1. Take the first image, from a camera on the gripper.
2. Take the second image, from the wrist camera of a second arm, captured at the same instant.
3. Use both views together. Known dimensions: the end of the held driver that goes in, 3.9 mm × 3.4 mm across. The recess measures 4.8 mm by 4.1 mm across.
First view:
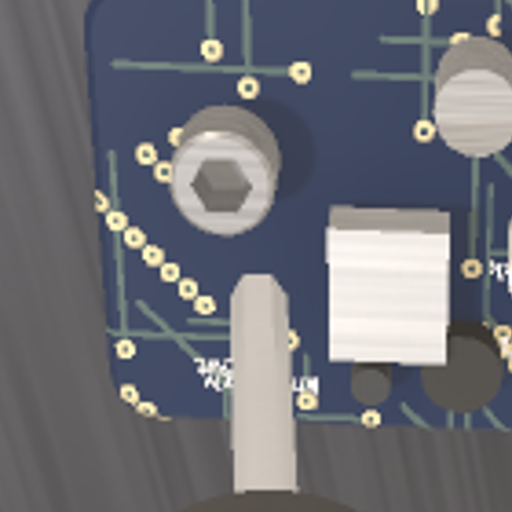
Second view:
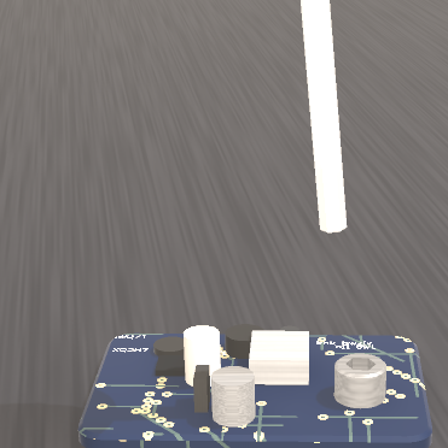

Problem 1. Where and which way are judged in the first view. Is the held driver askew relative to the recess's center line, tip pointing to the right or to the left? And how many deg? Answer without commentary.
6 degrees left
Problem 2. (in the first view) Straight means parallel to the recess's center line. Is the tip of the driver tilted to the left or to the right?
The tip is tilted to the left.
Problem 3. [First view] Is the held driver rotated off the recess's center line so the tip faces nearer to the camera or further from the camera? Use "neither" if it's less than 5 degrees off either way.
neither
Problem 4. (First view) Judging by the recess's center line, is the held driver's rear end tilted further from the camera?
Yes
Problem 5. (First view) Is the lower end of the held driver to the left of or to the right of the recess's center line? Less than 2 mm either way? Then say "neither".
Right
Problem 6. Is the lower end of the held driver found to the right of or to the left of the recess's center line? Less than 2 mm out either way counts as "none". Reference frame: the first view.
Right
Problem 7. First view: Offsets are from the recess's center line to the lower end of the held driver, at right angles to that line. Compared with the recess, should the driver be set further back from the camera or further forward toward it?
Further back
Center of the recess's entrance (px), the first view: (221, 186)
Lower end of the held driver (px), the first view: (258, 295)
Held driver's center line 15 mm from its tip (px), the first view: (262, 412)
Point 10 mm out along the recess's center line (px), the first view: (209, 239)
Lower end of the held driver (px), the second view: (333, 229)
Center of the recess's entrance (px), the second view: (360, 363)
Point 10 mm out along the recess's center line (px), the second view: (362, 305)
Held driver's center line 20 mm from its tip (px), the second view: (322, 90)
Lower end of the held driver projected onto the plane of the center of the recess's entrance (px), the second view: (330, 368)
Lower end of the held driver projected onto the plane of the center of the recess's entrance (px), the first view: (281, 167)
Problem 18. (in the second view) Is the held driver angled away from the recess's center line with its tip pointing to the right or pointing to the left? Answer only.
Right
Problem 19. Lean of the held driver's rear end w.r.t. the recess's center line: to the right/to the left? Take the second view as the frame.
Left
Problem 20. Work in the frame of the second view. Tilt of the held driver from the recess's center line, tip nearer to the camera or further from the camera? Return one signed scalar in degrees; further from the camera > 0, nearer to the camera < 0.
-4
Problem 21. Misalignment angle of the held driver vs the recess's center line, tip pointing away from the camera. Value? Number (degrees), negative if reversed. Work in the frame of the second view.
-4
